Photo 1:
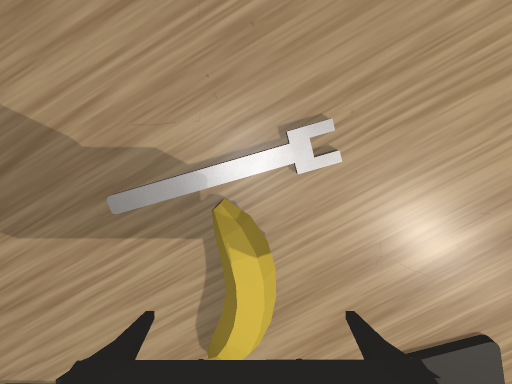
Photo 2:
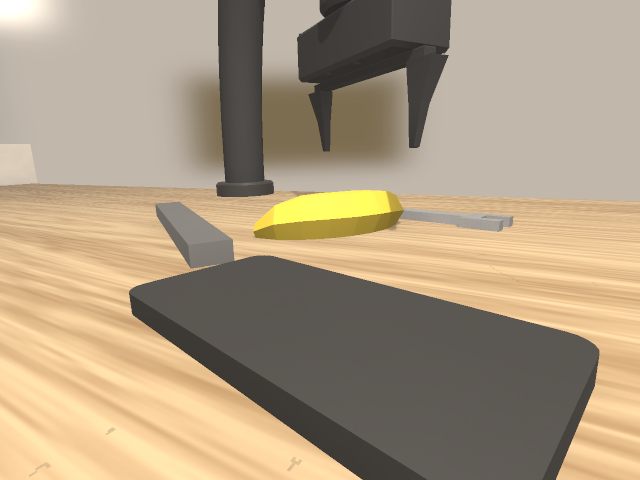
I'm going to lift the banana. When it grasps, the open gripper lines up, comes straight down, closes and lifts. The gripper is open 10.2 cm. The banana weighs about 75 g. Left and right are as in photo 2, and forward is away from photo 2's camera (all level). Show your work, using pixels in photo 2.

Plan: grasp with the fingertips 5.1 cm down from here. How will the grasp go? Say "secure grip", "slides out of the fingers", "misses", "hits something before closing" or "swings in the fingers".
Open fingertips: [329, 211] and [409, 230]
Their height above the table: 0.9 cm
Way in: clear.
The fingers overlap it by 2.1 cm from their tips.
Width at the pads: 3.5 cm
Once gripped, the pads press on it about 5° from head-on.
Weight: about 75 g
Center of mass: [342, 214], 1.6 cm horizontally from the middle of where it's gripped
The pads can hold that.
Answer: secure grip
